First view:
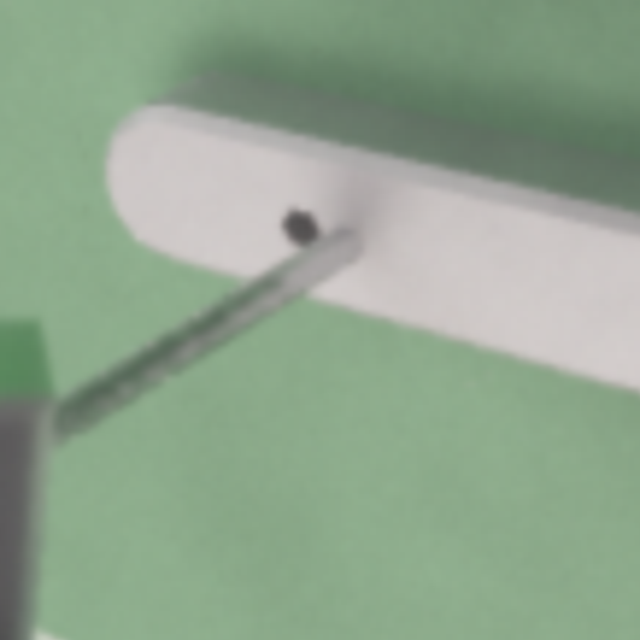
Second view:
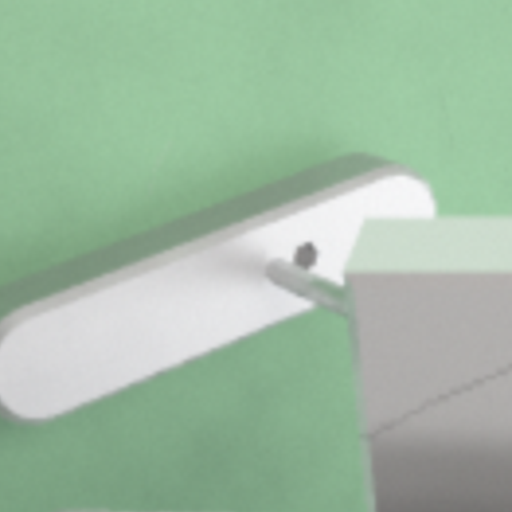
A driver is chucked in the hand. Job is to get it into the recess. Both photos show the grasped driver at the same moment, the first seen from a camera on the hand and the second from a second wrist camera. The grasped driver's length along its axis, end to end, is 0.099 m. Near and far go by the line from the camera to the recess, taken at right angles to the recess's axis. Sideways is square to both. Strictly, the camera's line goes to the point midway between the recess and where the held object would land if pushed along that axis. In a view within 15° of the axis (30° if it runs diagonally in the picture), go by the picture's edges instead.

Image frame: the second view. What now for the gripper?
Turn the driver 2.3° counterclockwise, as seen from its tail end. Move the driver 3 mm toward the top of the picture and 3 mm to the far side. Then slide it straight in.
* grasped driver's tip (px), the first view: (348, 243)
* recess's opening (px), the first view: (300, 229)
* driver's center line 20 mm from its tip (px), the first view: (189, 341)
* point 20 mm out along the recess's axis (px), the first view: (146, 326)
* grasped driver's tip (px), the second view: (274, 270)
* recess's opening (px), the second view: (305, 257)
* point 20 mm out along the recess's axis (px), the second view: (396, 299)
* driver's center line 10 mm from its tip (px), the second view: (319, 290)
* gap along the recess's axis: 0 mm
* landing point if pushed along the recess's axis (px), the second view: (274, 269)
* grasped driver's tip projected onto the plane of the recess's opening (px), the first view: (350, 242)
